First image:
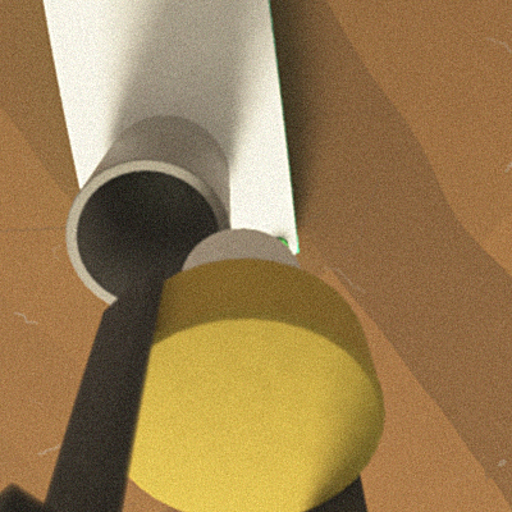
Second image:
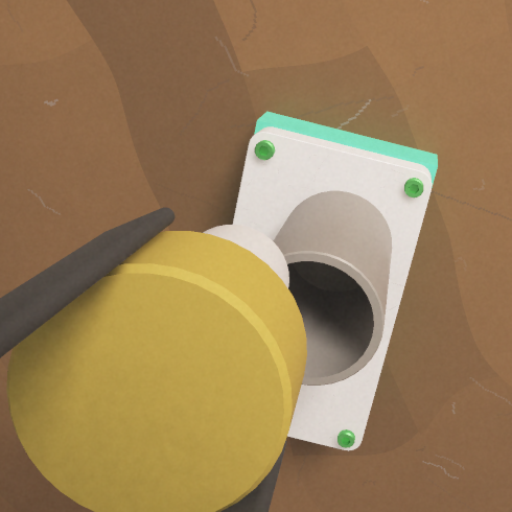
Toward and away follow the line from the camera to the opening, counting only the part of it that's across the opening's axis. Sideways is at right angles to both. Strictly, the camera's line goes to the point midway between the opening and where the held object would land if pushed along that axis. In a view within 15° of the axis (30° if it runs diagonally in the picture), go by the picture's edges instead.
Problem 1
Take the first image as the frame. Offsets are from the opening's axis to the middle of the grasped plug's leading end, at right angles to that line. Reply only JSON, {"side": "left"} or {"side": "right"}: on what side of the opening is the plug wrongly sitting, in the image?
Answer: {"side": "right"}

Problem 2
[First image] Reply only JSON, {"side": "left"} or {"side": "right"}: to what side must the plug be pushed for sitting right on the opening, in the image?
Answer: {"side": "left"}

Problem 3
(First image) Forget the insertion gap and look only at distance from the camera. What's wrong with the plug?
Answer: Too far from the camera.

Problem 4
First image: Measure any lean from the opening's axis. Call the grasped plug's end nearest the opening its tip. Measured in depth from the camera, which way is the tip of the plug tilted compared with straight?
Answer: Toward the camera

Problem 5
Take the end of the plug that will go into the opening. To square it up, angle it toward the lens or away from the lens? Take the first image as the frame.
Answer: Away from the lens
